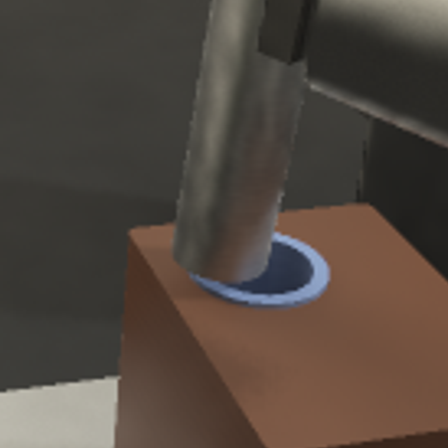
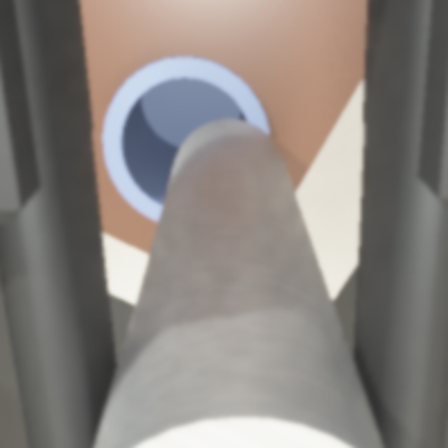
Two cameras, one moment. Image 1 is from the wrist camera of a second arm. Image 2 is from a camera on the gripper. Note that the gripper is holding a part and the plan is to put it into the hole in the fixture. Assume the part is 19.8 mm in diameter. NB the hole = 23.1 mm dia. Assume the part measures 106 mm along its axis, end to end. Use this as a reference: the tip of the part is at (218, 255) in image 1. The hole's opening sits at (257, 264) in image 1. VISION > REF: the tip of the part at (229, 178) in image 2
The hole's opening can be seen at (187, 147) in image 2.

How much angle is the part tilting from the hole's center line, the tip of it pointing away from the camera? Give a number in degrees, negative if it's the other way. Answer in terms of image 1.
1
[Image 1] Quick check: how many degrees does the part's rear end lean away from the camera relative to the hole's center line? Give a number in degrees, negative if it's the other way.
-1
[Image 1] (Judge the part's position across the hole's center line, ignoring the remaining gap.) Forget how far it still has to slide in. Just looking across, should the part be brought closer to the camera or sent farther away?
farther away
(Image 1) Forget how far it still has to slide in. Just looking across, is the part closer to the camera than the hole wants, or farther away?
closer
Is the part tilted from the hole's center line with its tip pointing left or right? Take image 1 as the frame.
left
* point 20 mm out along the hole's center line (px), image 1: (268, 180)
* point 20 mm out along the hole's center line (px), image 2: (183, 179)
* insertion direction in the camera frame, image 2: [-0.04, -0.52, 0.85]
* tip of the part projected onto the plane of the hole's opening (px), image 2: (229, 173)
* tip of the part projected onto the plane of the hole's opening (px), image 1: (217, 268)
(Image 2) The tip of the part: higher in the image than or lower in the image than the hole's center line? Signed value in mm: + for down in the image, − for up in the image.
4.6
